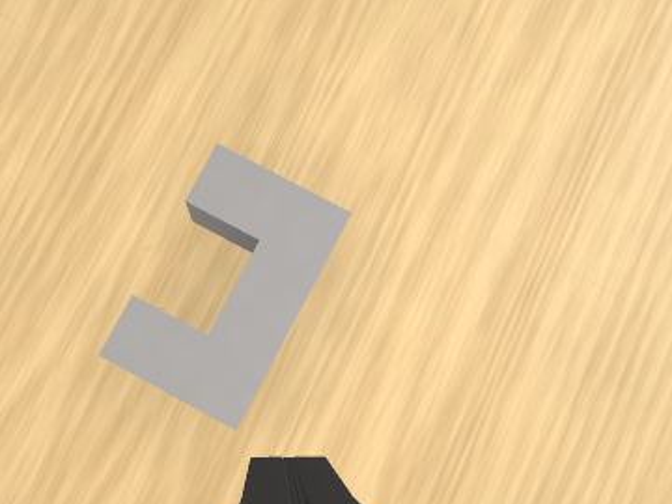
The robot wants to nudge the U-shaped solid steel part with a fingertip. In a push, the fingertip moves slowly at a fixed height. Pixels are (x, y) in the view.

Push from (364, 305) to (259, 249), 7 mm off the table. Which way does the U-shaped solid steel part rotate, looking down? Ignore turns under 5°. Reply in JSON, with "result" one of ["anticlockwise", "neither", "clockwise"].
{"result": "anticlockwise"}
